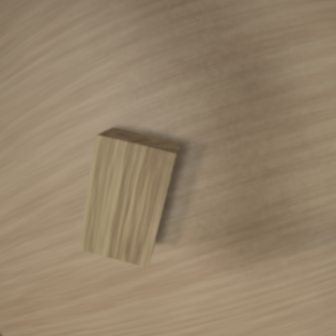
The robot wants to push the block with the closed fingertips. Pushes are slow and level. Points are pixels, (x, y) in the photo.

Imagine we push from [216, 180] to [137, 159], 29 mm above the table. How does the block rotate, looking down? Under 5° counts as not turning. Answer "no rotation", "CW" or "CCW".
CCW
